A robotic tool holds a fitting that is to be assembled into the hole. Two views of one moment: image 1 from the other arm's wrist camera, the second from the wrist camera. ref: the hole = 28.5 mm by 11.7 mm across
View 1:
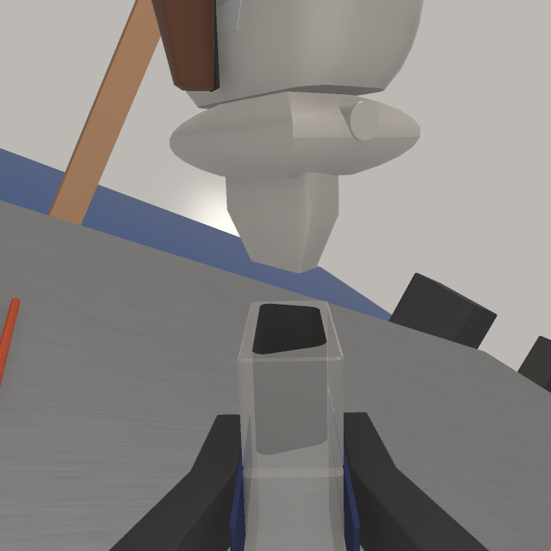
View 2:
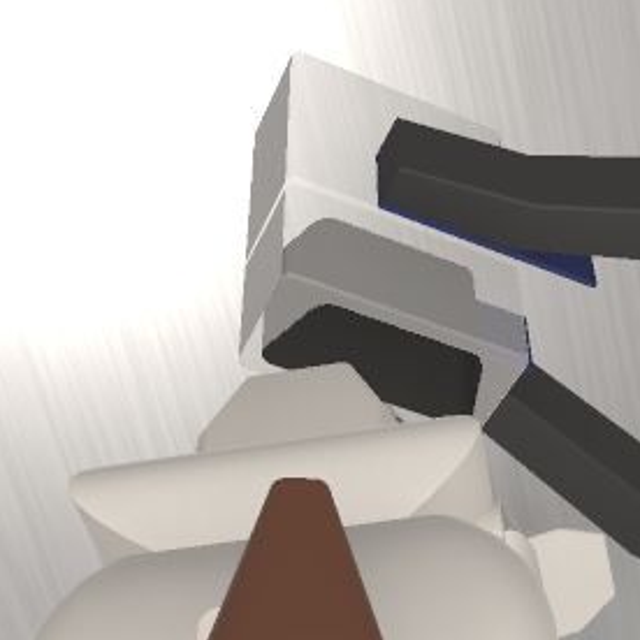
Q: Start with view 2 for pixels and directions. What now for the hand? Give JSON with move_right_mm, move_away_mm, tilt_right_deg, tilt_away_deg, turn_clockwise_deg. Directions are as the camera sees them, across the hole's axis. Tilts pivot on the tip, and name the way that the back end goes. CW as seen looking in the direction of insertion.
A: {"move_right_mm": 9.7, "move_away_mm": 3.9, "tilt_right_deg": 0, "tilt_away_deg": 0, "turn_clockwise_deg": 36}
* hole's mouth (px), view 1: (289, 324)
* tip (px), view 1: (285, 264)
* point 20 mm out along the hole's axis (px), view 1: (286, 210)
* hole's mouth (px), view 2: (383, 363)
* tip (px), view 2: (301, 388)
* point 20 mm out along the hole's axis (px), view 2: (387, 482)
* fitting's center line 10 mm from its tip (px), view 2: (300, 450)
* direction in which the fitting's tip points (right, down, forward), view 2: [0.01, -0.75, 0.67]
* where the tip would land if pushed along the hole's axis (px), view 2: (303, 338)
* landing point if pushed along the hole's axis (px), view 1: (286, 308)
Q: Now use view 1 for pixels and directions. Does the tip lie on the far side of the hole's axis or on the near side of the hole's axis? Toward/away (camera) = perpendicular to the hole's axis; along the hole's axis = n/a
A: far side
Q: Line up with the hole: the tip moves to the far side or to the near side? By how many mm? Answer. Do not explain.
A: 10.5 mm to the near side
